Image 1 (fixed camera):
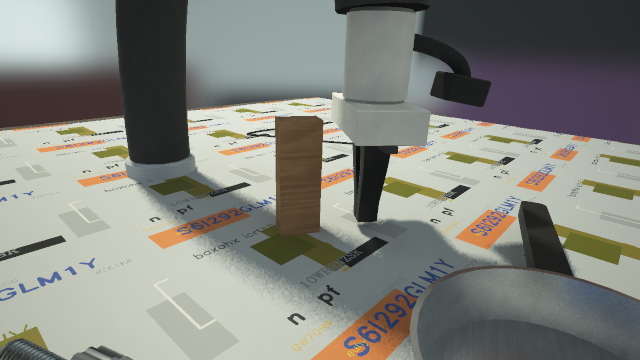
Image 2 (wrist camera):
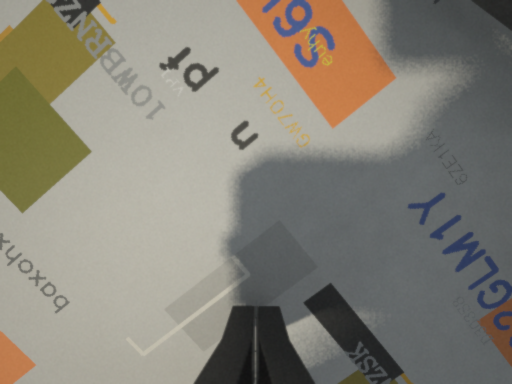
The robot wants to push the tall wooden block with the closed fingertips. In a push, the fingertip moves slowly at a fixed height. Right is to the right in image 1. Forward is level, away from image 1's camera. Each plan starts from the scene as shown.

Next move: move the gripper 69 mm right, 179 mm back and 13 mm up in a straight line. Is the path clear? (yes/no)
no

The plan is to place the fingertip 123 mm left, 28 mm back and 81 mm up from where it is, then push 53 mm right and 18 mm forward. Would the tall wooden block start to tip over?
Yes.

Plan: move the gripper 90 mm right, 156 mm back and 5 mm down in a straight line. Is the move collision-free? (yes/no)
no
